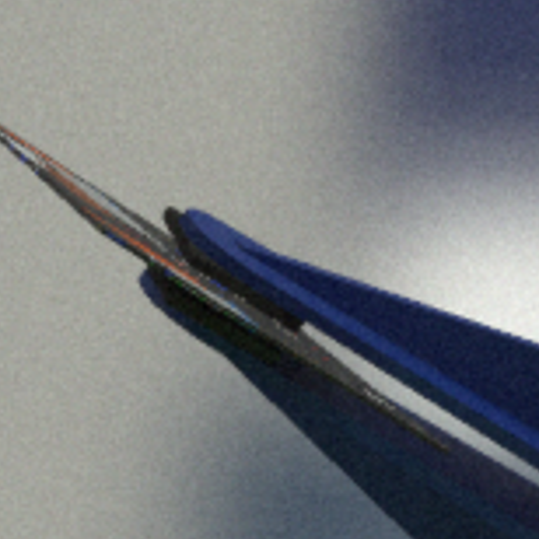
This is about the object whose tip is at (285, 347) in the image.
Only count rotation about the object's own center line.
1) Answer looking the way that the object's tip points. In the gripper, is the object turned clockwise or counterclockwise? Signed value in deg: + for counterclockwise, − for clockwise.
2
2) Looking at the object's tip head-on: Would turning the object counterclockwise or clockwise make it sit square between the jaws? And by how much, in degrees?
counterclockwise, 2°
